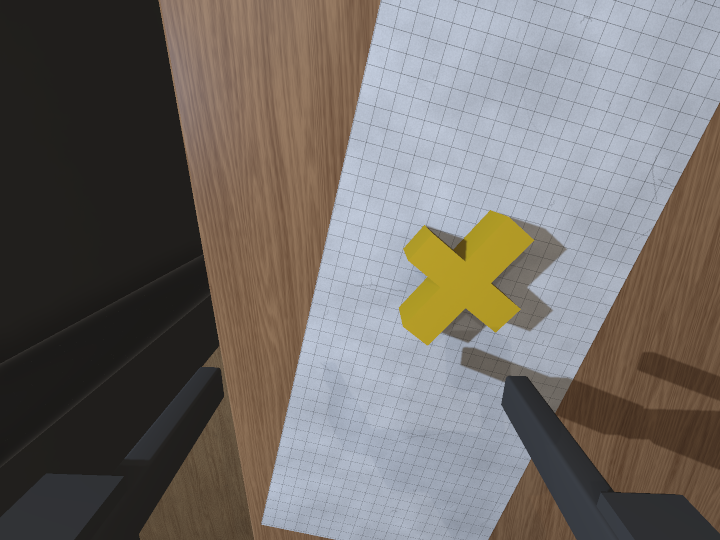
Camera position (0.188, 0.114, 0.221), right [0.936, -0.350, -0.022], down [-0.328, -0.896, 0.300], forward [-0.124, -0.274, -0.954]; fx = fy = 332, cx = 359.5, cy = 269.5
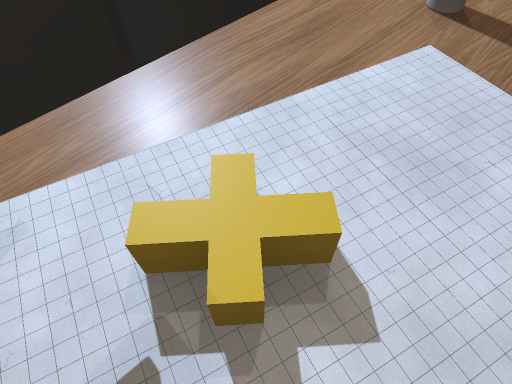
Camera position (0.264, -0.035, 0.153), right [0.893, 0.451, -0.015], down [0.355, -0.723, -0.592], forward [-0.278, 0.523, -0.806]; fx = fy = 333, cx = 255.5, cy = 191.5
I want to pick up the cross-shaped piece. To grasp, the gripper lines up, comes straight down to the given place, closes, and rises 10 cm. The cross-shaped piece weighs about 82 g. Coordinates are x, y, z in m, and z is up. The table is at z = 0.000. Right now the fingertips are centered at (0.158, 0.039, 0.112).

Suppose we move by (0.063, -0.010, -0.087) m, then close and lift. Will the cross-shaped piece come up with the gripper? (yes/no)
yes

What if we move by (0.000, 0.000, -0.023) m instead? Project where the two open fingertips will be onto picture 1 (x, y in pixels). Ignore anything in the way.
(243, 351) and (483, 357)

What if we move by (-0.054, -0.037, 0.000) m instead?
(152, 484) and (399, 493)

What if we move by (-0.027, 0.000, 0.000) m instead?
(161, 402) and (434, 410)

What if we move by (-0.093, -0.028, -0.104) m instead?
(188, 361) and (333, 365)
